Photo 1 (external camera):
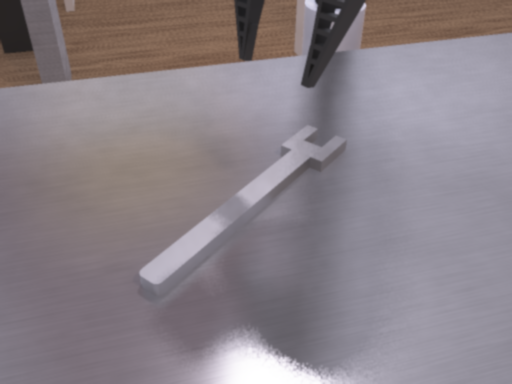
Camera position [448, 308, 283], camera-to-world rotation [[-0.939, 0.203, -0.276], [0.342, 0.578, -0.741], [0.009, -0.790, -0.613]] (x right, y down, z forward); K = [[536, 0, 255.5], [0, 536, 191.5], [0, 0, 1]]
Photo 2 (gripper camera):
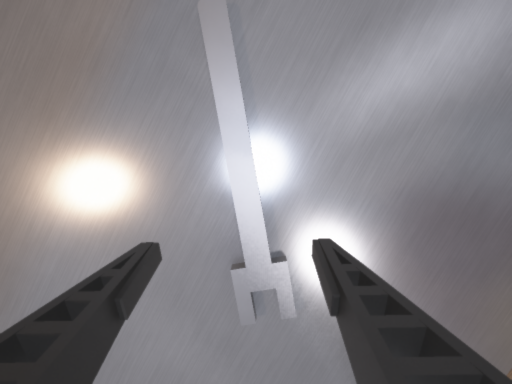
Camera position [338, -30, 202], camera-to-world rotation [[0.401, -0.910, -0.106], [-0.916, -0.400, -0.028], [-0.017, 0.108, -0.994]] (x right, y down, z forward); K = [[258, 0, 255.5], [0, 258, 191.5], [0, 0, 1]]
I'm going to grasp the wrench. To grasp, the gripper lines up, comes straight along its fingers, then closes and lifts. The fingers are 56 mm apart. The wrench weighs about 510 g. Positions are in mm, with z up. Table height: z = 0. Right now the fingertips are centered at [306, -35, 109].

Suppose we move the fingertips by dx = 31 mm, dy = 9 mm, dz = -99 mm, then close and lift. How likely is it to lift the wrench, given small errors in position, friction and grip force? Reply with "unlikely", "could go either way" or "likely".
likely

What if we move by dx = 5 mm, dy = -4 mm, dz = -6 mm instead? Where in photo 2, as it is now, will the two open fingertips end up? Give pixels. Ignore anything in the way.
[180, 238] and [323, 234]

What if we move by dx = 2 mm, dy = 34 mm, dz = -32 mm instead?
[122, 197] and [236, 194]
